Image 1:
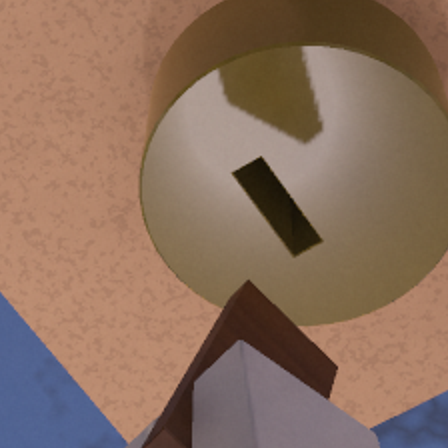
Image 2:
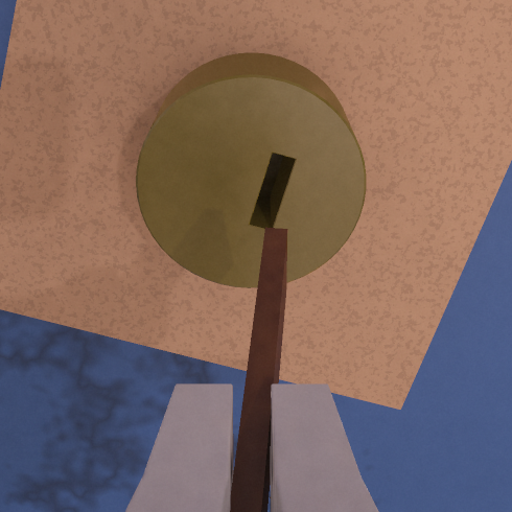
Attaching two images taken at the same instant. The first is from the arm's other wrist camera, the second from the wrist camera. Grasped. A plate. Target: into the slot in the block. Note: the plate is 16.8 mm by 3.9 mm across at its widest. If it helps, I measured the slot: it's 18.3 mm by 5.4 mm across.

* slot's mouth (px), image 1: (277,207)
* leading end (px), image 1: (283,331)
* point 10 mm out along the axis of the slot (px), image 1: (279,243)
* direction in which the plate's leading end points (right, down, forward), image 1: [0.18, -0.06, 0.98]
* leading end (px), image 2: (276,260)
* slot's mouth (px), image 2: (272,192)
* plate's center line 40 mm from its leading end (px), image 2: (252,483)
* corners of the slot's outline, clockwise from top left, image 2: (272,152), (295,159), (271,230), (249,224)
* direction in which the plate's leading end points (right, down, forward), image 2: [0.11, -0.61, 0.79]
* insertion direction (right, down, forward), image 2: [0.01, -0.31, 0.95]
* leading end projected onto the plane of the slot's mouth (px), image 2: (272,192)
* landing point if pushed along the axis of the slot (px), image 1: (277,208)
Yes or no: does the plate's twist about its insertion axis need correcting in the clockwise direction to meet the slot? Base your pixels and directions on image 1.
Yes
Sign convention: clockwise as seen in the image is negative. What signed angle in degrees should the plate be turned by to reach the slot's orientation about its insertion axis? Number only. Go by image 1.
-16
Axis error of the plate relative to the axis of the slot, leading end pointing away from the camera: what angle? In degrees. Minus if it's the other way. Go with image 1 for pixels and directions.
+18
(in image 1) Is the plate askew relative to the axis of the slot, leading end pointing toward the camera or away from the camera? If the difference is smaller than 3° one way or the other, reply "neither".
away
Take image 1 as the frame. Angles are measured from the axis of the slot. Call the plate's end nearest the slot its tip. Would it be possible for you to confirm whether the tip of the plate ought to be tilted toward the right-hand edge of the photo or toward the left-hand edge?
It ought to be tilted toward the left-hand edge.
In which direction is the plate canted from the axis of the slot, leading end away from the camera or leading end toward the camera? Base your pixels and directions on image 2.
toward
